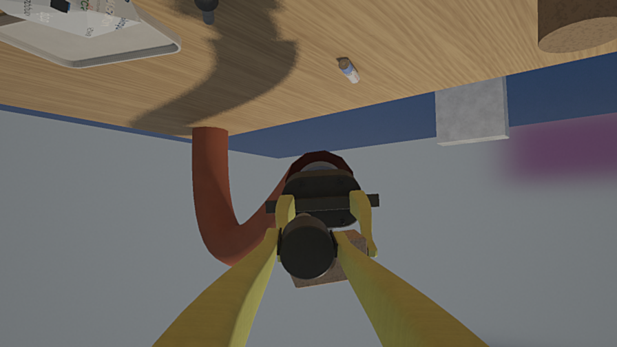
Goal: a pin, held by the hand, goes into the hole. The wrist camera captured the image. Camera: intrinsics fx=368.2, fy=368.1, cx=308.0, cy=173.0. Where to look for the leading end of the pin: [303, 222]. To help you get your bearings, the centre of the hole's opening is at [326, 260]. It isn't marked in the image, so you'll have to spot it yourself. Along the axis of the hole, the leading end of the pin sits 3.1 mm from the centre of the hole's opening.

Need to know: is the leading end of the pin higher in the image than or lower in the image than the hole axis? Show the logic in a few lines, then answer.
Tip at [303, 222], hole at [326, 260]
Gap along the axis ≈ 3.1 mm
Pushed straight in, it lands at [302, 221]
Its miss has a component of 41.4 px toward the top of the picture
Scale that way ≈ 1.89 px/mm
Offset = 41.4 / 1.89 = 21.9 mm
Final answer: higher
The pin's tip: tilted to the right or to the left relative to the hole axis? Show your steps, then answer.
Tip at [303, 222]
50 mm back along its center line: [307, 252]
If it were straight, that would be at [331, 257]
The difference has a component of 23.8 px to the left
At about 2.67 px/mm, that's 23.8 / 2.67 = 8.9 mm
Its rear end leans asin(8.9 / 50) = 10° that way, so its tip points to the right
Final answer: right
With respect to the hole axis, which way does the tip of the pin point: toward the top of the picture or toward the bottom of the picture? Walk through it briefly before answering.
Tip at [303, 222]
50 mm back along its center line: [307, 252]
If it were straight, that would be at [331, 257]
The difference has a component of 6.2 px toward the top of the picture
At about 2.65 px/mm, that's 6.2 / 2.65 = 2.3 mm
Its rear end leans asin(2.3 / 50) = 3° that way, so its tip points toward the bottom of the picture
Final answer: down
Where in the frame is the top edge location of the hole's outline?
[326, 250]
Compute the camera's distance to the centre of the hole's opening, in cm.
19.7 cm
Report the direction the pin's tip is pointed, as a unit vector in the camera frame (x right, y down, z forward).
[-0.04, -0.08, 1.00]
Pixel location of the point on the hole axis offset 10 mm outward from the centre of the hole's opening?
[331, 268]
